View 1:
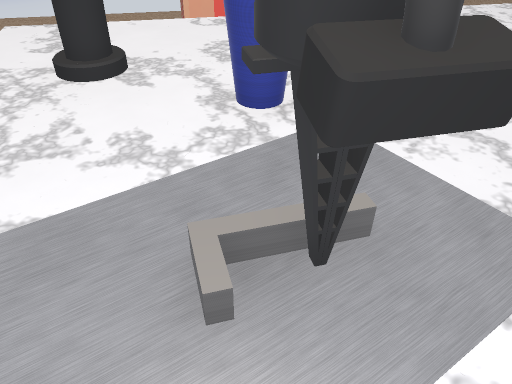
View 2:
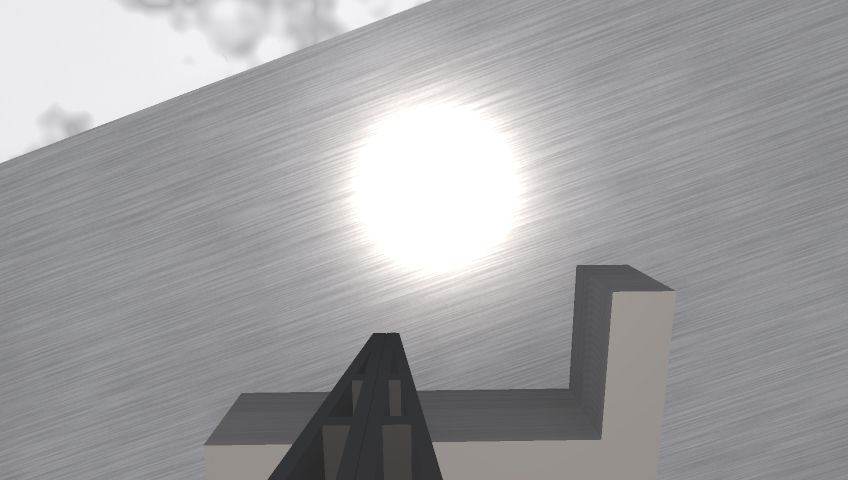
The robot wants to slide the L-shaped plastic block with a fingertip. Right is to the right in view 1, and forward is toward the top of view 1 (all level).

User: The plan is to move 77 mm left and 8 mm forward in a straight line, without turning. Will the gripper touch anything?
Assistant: Yes
